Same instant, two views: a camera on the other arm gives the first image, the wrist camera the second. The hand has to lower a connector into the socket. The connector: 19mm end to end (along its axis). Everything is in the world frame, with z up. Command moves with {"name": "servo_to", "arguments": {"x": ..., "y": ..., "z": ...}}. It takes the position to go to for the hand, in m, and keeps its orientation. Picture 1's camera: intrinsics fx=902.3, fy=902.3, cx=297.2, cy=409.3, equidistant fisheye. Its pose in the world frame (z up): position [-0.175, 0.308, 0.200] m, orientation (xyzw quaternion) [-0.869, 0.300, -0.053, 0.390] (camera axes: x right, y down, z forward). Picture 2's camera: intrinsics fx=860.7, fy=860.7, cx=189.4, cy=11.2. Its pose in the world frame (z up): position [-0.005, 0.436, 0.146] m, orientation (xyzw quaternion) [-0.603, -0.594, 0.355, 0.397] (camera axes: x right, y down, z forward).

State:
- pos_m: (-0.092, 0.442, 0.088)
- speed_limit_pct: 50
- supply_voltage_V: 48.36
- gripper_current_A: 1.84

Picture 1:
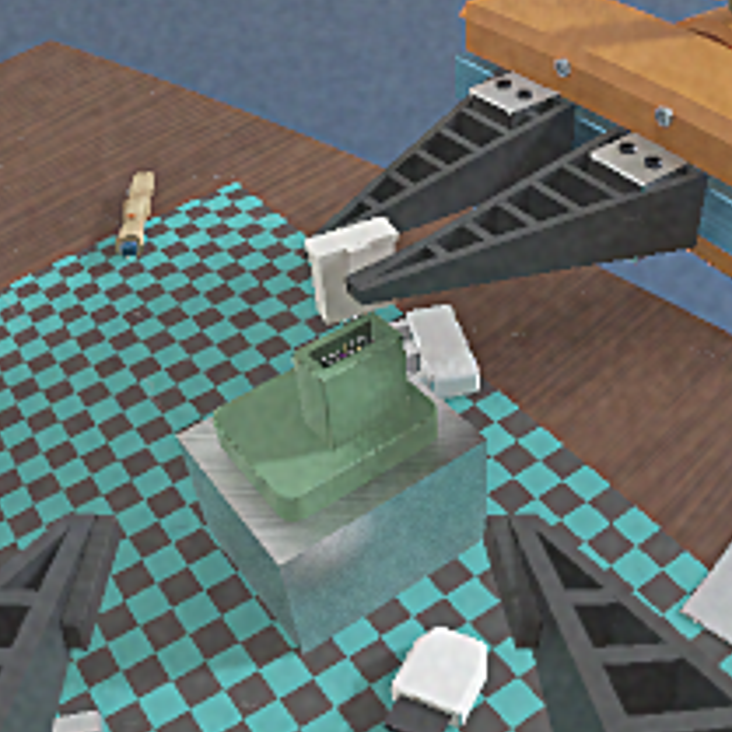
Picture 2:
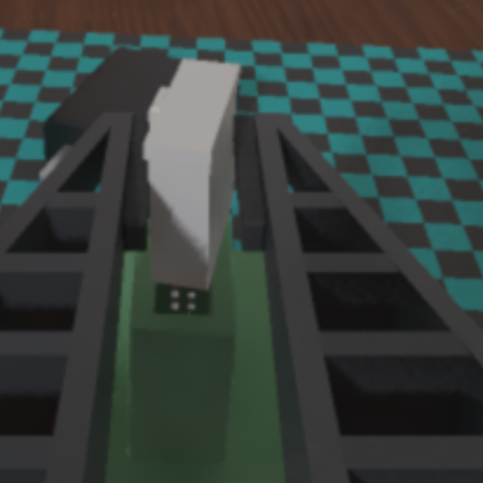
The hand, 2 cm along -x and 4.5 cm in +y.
{"name": "servo_to", "arguments": {"x": -0.112, "y": 0.487, "z": 0.088}}
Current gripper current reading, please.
1.84 A
